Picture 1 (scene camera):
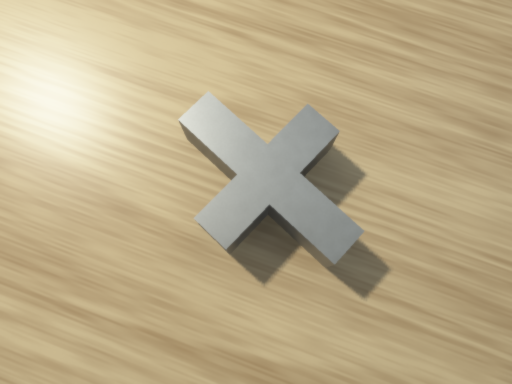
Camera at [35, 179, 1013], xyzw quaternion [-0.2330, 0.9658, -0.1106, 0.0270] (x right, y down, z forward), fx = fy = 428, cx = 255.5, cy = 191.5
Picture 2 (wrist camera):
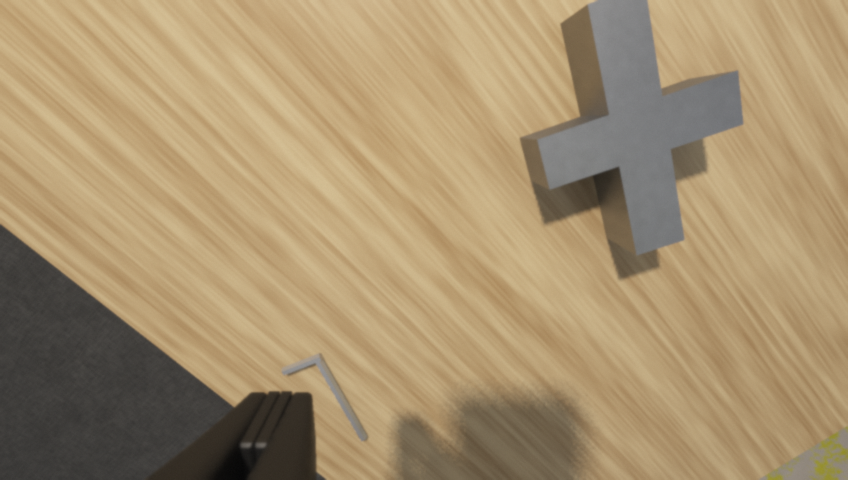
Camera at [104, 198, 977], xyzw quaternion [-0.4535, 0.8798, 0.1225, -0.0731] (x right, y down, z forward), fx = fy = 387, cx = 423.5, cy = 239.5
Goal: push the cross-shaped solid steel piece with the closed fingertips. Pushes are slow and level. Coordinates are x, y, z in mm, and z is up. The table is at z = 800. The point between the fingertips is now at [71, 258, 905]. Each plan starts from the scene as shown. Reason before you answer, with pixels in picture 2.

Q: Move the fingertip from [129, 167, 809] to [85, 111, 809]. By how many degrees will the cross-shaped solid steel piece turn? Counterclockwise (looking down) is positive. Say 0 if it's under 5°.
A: Center of mass: [622, 131]
Path: [444, 23] to [625, 35]
Looking along the push, its line passes 36 mm left of the center of mass.
Pushing on the left turns it clockwise.
Answer: -31

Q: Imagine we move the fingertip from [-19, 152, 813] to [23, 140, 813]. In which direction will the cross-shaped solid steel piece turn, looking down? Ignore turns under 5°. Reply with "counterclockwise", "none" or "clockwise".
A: Center of mass: [622, 131]
Path: [650, 291] to [634, 205]
The line of the push goes through the center of mass.
That leaves almost no lever to turn it.
Answer: none
